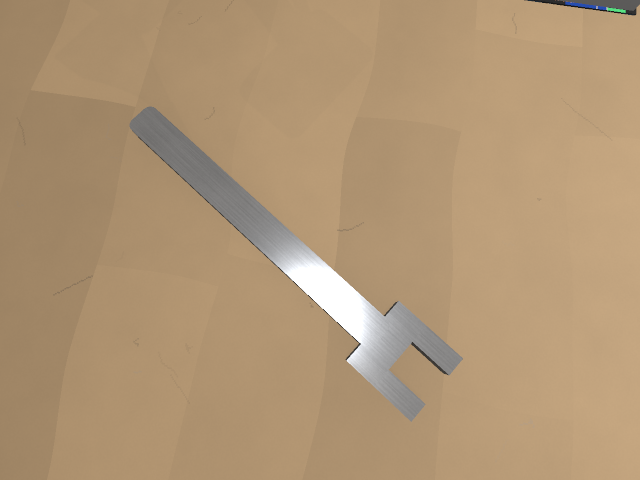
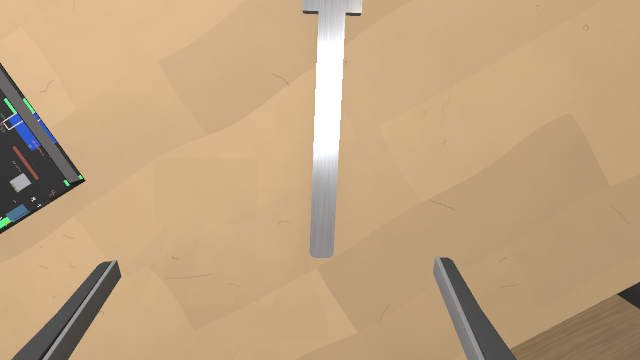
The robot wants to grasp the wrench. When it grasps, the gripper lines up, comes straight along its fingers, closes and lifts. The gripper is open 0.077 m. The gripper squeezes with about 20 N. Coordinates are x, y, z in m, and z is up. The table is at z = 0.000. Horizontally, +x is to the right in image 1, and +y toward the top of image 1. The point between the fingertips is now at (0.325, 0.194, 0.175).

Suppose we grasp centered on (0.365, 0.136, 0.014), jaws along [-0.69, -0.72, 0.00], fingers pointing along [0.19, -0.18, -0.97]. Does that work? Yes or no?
No
